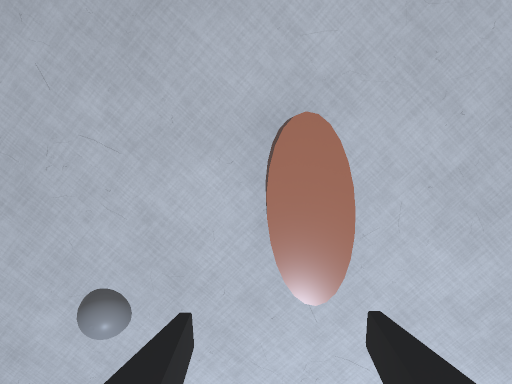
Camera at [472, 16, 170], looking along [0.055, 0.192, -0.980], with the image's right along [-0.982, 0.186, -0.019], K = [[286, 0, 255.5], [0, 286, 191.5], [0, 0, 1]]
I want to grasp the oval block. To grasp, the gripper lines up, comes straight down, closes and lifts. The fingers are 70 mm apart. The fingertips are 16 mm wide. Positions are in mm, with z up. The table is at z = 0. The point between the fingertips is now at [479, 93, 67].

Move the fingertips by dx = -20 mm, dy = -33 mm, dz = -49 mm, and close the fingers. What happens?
It's held firmly, and lifts cleanly.

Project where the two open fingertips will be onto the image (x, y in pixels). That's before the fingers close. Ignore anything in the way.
[236, 211] and [365, 209]

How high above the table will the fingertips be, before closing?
19 mm
